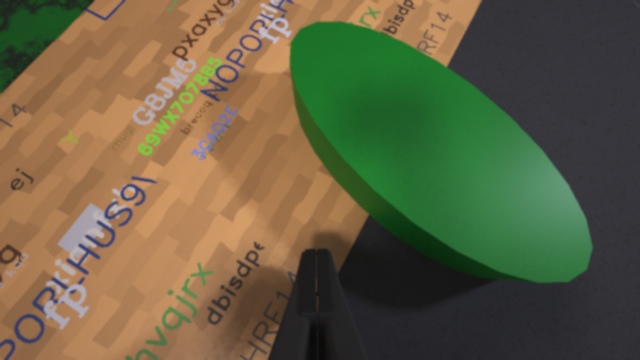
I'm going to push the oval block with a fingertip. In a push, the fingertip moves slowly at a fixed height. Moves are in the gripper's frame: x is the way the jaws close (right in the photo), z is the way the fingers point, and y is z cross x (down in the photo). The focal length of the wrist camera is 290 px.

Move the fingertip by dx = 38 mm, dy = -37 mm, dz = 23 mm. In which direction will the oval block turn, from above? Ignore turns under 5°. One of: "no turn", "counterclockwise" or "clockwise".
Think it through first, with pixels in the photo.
The push goes from (316, 272) to (395, 175).
In the photo, it goes mostly up.
The center of mass is at (412, 151). Projected to the push's height, it's at (409, 154).
The push's line passes through the center of mass.
Pushing up, through the center of mass, slides it with almost no turn.
Answer: no turn

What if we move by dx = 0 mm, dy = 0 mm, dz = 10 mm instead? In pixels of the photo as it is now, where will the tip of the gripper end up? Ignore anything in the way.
(316, 260)

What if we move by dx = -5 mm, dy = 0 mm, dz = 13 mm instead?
(305, 257)

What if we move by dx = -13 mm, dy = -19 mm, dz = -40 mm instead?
(269, 296)
